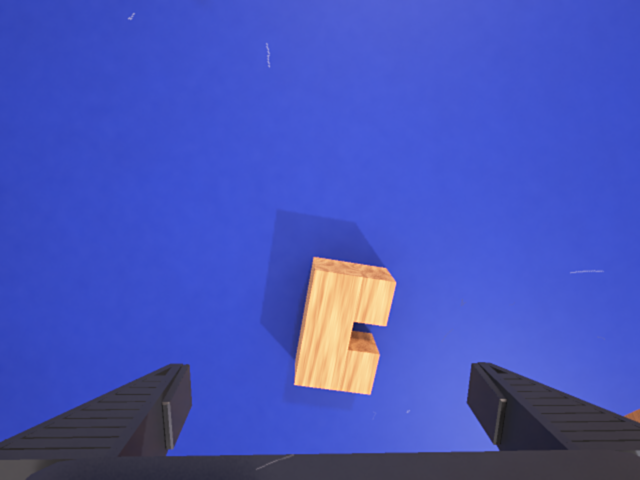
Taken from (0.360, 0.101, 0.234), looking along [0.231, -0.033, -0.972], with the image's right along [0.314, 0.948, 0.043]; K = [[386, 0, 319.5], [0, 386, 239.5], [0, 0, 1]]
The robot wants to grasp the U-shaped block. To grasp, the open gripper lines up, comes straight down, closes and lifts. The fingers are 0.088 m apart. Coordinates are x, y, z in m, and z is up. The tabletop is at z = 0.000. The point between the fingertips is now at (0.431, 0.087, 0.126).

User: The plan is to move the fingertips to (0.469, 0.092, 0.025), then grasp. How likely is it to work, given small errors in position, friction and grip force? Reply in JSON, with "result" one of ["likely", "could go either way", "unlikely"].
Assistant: {"result": "could go either way"}
